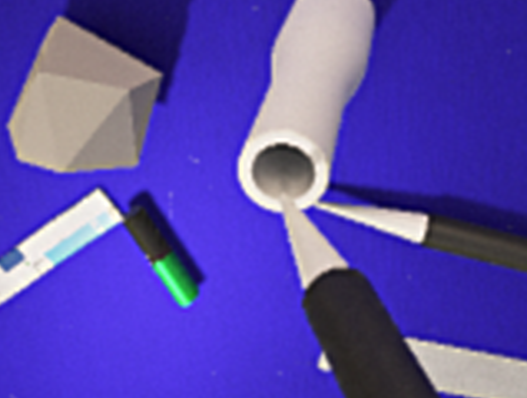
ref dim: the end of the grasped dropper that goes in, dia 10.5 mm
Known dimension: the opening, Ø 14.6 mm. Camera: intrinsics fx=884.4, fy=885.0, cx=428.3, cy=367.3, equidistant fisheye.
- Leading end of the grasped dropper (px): (283, 198)
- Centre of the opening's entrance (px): (283, 172)
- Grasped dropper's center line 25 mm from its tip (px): (312, 251)
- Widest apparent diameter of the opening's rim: 65 px
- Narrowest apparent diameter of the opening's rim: 58 px
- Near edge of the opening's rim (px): (291, 144)
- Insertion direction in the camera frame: [0.00, -0.63, 0.78]
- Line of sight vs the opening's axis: 28°
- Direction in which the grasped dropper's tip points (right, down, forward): [-0.36, -0.58, 0.73]
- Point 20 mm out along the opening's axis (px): (269, 216)
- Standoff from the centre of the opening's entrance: 3.2 mm
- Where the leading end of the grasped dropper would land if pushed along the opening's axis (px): (285, 191)
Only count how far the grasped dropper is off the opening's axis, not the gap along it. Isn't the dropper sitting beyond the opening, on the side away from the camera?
Yes
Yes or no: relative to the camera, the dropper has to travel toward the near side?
Yes
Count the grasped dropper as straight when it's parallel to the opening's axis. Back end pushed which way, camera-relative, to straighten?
Away from the camera.
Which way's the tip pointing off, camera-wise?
Away from the camera.
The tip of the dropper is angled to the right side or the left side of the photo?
It is angled to the left side.
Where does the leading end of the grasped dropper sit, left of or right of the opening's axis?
Right
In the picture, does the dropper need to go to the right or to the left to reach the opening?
It needs to go to the left.
